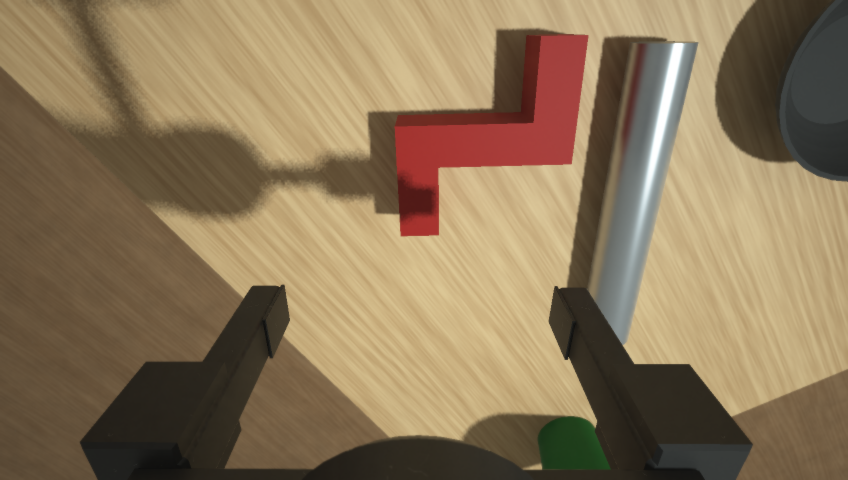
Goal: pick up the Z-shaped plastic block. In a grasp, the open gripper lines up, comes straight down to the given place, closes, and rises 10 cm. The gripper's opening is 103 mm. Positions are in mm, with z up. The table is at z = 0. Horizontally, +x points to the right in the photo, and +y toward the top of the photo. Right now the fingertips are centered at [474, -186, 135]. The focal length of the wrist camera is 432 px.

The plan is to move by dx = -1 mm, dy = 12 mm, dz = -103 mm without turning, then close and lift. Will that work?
Yes.

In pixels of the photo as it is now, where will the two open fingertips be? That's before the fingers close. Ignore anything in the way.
[331, 186] and [505, 187]

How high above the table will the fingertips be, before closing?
32 mm
